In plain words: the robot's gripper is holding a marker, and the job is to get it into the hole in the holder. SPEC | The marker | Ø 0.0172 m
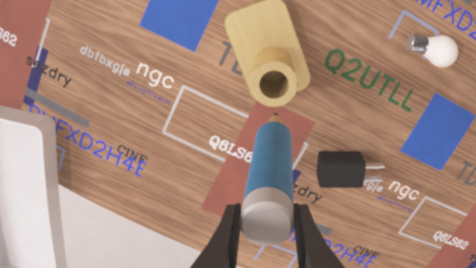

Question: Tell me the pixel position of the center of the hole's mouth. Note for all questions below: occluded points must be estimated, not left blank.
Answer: [274, 84]

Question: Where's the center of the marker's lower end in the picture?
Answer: [275, 114]

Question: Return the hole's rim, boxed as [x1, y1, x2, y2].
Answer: [259, 70, 288, 98]

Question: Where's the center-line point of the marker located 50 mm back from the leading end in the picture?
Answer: [272, 149]

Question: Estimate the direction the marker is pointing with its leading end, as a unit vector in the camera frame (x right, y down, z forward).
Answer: [0.05, -0.26, 0.96]

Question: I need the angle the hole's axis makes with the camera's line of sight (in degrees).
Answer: 16.5°

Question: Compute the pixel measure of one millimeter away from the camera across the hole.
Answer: 1.5

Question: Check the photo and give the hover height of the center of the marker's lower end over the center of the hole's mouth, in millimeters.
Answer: 33 mm

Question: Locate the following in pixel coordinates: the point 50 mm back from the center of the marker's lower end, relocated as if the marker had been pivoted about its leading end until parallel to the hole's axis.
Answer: [278, 153]

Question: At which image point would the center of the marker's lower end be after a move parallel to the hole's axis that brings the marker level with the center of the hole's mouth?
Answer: [274, 95]

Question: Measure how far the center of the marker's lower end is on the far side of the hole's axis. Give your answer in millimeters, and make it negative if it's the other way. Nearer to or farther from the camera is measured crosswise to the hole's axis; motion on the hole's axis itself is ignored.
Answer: 7

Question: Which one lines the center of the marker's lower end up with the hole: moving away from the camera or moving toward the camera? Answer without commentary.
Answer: Toward

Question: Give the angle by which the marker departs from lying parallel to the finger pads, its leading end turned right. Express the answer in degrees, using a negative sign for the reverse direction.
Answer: 2.7

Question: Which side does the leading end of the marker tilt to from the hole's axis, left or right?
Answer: Right

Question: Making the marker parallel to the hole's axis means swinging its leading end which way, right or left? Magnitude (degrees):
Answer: Left, 2.6°

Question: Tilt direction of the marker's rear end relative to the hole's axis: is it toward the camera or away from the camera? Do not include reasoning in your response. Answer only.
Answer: Toward

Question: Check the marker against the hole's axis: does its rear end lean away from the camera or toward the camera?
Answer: Toward
